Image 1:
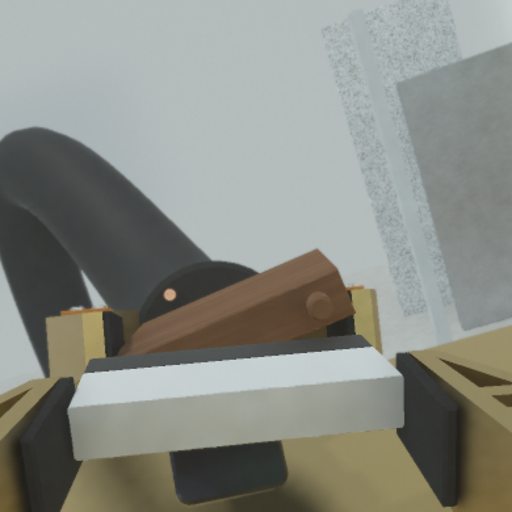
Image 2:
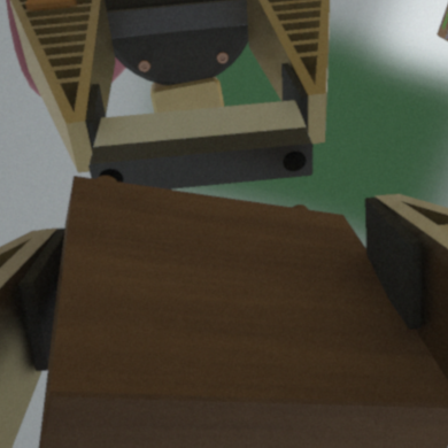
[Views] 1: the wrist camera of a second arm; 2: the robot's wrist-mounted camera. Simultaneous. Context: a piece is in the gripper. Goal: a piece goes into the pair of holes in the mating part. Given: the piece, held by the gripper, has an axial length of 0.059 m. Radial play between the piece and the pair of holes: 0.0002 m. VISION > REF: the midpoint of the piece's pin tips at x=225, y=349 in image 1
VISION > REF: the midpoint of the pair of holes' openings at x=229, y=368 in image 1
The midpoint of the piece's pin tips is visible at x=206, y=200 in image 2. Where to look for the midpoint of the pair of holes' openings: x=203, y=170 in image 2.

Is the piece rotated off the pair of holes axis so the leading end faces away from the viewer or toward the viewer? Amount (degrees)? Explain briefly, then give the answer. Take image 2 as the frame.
If it were straight, the piece would be seen about 35° from end-on
It's seen about 32° from end-on
Its back end leans 35 - 32 = 3° toward the viewer, so its leading end points away from the viewer
Answer: 3° away

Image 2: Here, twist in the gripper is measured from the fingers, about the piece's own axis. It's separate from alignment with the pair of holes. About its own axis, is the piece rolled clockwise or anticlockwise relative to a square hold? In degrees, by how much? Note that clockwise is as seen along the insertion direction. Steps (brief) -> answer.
Across its leading end, its midline runs from x=92, y=183 to x=307, y=214
Square in the fingers, that would run from x=92, y=218 to x=313, y=183
So it's rolled about 20° clockwise
Answer: 20° clockwise

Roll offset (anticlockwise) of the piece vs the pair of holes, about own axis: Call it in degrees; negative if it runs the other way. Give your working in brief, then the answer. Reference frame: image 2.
Across its leading end, its midline runs from x=92, y=183 to x=307, y=214
Matched to the pair of holes, that would run from x=92, y=218 to x=313, y=182
So it's rolled about 20° clockwise
Answer: -20

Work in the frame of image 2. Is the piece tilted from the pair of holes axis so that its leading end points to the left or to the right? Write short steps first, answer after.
Leading end at x=206, y=200
50 mm back along its center line: x=260, y=379
If it were straight, that would be at x=219, y=400
The difference has a component of 41.3 px to the right
At about 7.11 px/mm, that's 41.3 / 7.11 = 5.8 mm
Its back end leans asin(5.8 / 50) = 7° that way, so its leading end points to the left
Answer: Left

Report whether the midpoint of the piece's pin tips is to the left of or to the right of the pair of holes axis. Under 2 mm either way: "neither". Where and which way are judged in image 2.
neither

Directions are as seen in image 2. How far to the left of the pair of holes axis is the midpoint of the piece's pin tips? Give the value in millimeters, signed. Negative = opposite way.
-0.2
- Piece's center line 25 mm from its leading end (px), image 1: x=231, y=325
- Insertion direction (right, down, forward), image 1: [0.09, 0.24, -0.97]
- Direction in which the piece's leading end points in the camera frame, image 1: [-0.03, 0.19, -0.98]
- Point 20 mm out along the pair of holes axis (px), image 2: x=206, y=221
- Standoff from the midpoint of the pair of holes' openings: 12.4 mm
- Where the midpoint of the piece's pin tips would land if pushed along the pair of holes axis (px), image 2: x=204, y=170
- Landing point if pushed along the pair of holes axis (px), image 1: x=230, y=368
